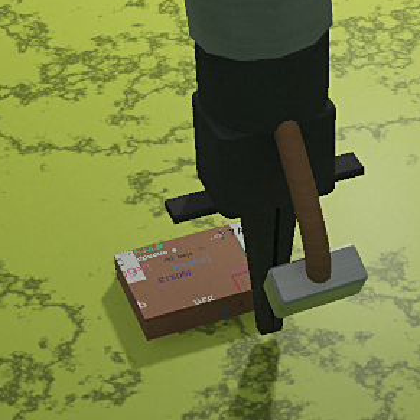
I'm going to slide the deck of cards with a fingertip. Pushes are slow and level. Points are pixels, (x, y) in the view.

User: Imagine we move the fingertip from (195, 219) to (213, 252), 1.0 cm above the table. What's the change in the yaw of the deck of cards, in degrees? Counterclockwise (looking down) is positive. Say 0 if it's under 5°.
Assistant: -8
